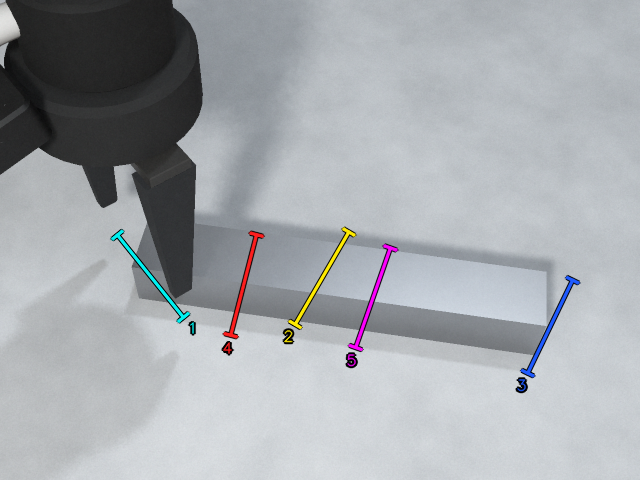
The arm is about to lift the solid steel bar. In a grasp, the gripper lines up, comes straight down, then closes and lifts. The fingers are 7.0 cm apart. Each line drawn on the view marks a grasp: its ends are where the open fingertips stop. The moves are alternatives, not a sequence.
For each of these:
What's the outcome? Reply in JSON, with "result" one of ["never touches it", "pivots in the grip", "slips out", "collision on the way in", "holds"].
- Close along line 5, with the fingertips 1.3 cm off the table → {"result": "pivots in the grip"}
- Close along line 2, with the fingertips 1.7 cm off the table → {"result": "pivots in the grip"}
